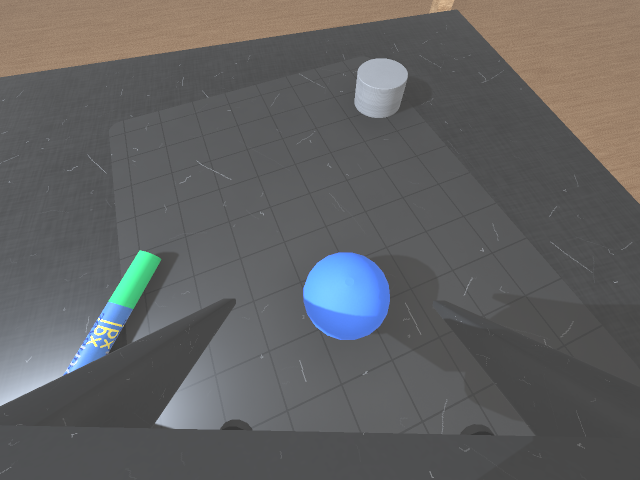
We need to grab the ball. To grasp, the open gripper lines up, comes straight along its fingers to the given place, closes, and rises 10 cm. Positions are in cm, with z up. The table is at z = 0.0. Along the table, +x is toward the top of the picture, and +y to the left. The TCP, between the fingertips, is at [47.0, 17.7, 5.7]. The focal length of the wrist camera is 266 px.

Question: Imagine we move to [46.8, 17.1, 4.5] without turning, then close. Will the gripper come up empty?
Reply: Yes.

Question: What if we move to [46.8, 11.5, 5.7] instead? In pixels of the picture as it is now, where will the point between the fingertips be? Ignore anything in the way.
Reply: [453, 304]

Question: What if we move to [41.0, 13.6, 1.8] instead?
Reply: [408, 427]
